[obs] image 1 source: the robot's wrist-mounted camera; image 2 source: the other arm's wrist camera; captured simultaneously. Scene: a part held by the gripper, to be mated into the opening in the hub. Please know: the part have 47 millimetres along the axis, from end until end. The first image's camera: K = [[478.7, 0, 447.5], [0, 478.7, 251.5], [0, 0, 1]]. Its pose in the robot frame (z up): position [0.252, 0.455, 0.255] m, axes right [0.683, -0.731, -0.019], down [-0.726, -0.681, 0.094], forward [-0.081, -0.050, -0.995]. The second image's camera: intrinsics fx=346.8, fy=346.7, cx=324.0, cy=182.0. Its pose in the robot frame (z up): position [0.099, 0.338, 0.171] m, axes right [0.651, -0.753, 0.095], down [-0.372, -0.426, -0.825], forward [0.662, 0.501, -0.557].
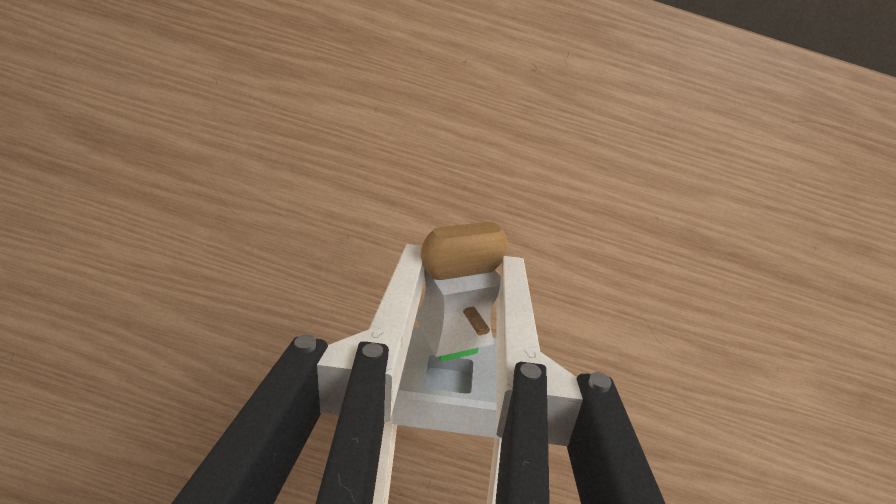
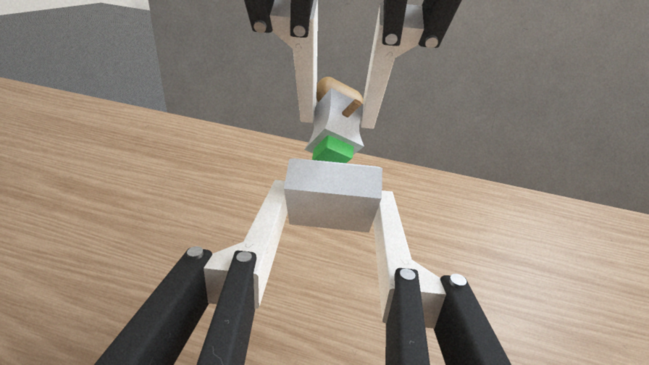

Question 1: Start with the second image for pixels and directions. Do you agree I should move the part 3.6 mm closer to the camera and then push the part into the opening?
Not yet. Roll the part 28° clockwise, as seen from its back end. Then make that move, and push it straight in.
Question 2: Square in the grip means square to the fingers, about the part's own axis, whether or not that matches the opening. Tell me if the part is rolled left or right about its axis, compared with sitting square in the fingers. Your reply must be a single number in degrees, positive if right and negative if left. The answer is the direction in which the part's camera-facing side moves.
28
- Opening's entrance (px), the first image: [449, 373]
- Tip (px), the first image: [451, 344]
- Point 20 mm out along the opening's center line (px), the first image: [454, 331]
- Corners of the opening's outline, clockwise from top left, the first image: [429, 354], [473, 359], [471, 394], [423, 388]
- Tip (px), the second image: [331, 159]
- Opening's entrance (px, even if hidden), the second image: [331, 175]
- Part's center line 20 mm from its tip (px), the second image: [336, 126]
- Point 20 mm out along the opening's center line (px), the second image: [335, 139]
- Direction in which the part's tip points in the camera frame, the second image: [-0.12, 0.86, -0.50]
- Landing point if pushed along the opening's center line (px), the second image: [329, 179]
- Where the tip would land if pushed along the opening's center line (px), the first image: [448, 365]
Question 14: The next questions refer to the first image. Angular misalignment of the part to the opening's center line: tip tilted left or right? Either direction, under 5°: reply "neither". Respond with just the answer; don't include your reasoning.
neither
